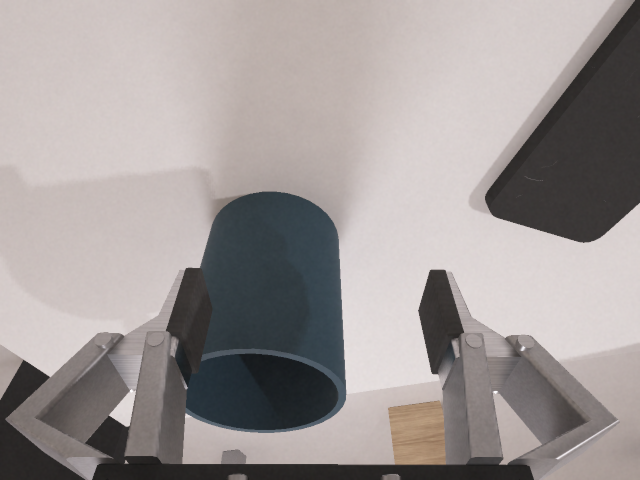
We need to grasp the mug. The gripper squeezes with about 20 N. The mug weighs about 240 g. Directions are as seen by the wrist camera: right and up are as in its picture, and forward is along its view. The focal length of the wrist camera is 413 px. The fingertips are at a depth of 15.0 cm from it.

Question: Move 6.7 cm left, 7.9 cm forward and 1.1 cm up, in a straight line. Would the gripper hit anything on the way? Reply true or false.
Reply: true

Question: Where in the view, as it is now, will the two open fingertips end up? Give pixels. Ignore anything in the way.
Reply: (126, 251) and (267, 253)

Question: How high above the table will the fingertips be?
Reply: 2.4 cm
